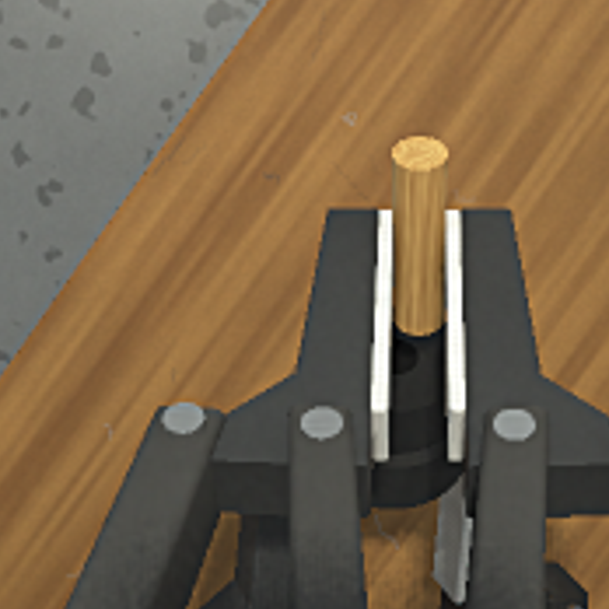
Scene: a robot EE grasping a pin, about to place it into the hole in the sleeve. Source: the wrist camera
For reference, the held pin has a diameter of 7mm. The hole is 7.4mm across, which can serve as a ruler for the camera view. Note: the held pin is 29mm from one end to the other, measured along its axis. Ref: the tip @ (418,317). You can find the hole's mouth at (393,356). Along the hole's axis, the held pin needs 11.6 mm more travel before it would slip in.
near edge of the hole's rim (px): (392,375)
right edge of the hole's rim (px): (418,357)
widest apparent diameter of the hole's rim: 50 px
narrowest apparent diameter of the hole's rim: 37 px
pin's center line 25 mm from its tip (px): (419,179)
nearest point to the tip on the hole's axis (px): (394,303)
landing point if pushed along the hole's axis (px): (417,371)
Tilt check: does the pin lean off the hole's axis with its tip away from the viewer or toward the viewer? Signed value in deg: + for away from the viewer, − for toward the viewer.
-2
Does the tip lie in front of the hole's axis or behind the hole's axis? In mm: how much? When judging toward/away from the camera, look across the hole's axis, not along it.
in front, 2.8 mm
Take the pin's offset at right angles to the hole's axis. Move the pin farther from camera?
Yes
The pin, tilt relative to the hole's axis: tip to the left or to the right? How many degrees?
right, 1°
